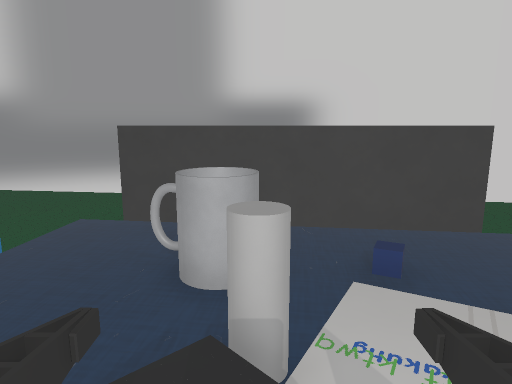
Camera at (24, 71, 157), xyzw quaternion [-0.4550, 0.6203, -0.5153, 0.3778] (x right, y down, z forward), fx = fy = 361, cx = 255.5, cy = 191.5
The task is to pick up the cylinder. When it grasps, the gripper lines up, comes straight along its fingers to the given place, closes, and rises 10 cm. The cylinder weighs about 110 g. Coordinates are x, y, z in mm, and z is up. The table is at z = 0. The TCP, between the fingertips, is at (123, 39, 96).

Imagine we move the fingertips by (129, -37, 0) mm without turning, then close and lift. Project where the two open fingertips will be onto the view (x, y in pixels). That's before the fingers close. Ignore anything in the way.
(178, 214) and (323, 215)

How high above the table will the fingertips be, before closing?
96 mm

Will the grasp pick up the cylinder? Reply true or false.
true
